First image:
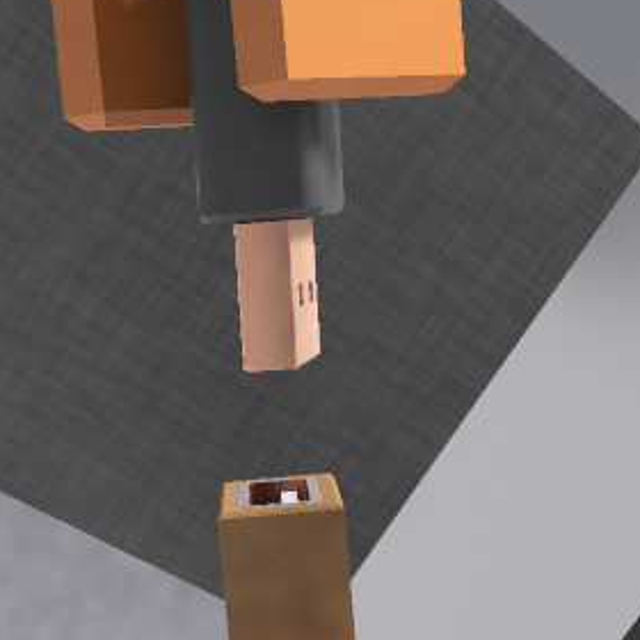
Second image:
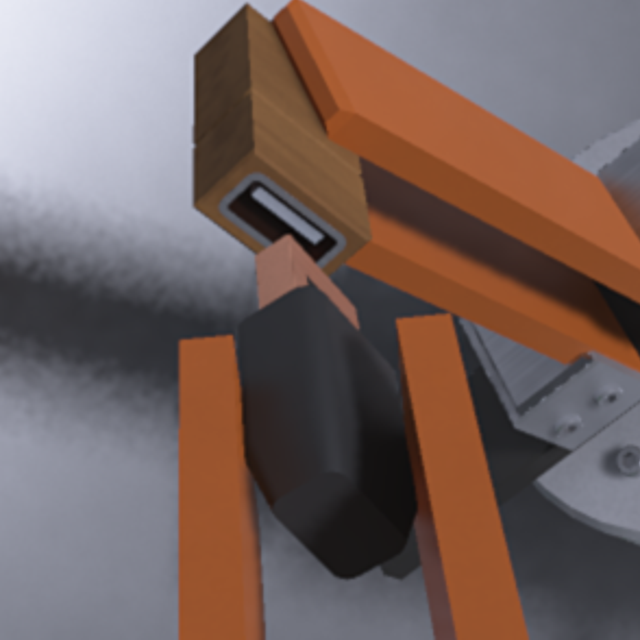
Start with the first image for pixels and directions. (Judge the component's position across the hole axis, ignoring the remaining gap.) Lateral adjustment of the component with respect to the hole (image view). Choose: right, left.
Left

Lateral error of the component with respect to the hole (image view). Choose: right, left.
Right

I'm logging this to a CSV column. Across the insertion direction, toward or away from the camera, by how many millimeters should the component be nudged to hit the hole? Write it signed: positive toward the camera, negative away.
-1.3

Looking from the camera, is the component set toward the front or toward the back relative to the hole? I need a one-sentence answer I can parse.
It is set toward the front.
